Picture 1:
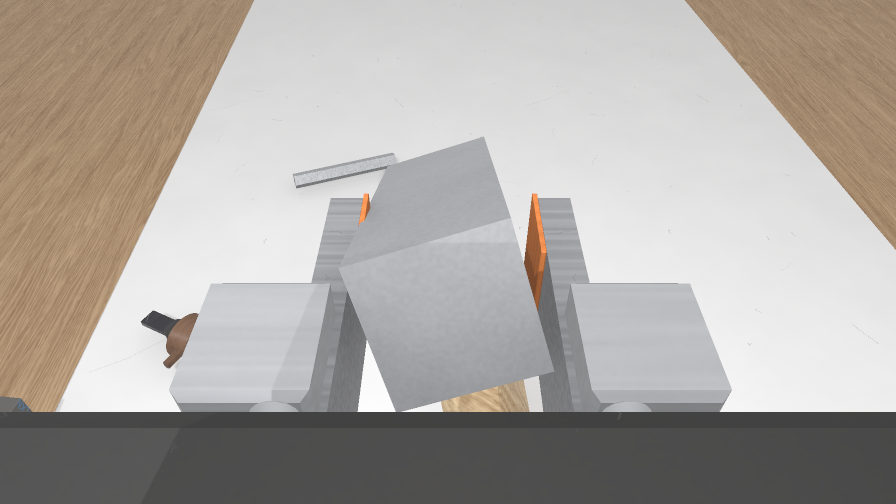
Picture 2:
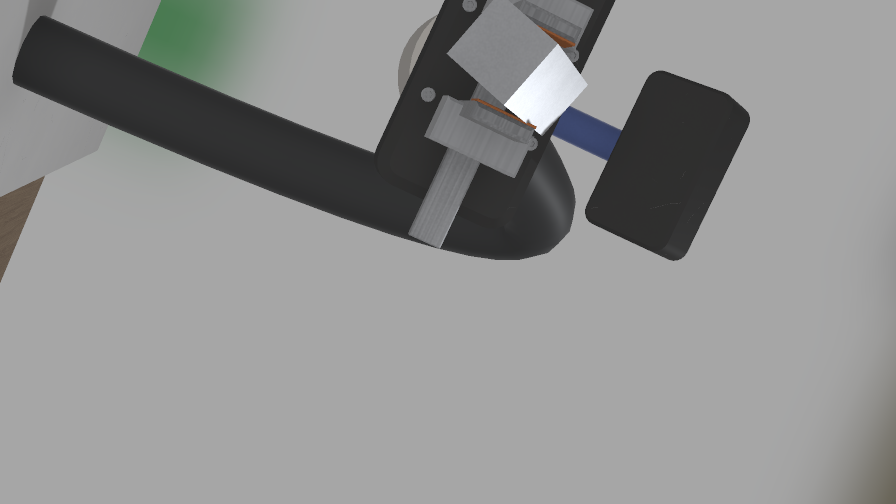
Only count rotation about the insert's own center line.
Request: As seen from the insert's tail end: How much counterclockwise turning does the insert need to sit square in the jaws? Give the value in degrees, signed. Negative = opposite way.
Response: -17
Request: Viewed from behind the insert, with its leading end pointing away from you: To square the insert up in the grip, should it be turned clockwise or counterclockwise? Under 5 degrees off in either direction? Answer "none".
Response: Clockwise
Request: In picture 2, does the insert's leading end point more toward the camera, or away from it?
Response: Toward
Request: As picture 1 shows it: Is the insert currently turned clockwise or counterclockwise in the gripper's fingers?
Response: Counterclockwise
